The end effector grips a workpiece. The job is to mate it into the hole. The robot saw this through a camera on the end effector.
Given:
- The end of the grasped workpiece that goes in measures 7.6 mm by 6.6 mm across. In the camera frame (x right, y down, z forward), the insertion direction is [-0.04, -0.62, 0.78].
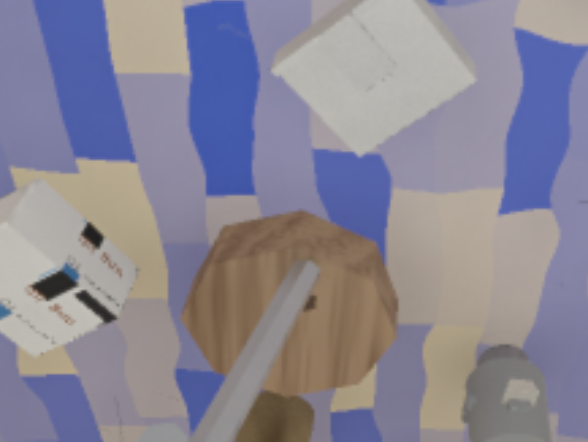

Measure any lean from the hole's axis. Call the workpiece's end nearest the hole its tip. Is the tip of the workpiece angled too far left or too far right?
Too far right
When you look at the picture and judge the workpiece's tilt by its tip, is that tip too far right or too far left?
The tip is too far right.
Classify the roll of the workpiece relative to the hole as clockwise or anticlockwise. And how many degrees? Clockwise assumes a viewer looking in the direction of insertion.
Hard to tell from this view: somewhere between 9° clockwise and 21° anticlockwise. A closer look or another angle would help.
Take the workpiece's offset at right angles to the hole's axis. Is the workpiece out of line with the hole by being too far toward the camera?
Yes
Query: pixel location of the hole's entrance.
[301, 301]
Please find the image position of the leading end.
[307, 269]
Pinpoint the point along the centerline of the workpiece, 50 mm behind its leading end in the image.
[217, 429]
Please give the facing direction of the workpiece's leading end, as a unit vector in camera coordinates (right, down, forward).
[0.18, -0.57, 0.80]
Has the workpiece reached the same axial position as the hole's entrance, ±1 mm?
yes
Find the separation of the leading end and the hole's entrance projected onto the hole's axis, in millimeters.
0.7 mm
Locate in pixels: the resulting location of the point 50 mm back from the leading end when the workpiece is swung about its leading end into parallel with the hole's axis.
[276, 441]
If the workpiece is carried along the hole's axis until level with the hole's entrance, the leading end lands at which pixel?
[307, 267]
